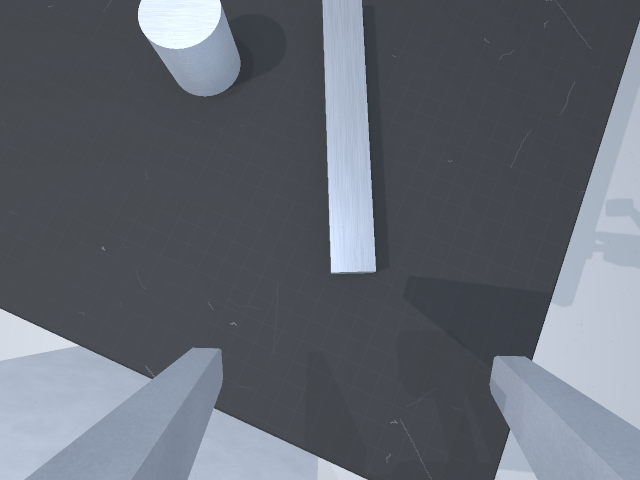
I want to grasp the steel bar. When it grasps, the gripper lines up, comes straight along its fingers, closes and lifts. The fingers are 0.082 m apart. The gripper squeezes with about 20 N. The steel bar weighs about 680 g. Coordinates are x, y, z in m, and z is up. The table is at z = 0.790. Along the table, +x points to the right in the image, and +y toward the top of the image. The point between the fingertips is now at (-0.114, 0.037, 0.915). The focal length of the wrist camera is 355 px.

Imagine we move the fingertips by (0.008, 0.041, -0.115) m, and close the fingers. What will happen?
It swings in the fingers, since they grip too far from its center of mass.

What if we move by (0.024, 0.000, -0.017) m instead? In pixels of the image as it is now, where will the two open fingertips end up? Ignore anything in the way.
(304, 355) and (539, 361)

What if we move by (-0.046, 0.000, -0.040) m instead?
(139, 346) and (334, 351)

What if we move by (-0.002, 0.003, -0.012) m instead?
(228, 349) and (469, 355)

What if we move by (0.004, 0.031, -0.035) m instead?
(258, 270) and (455, 275)
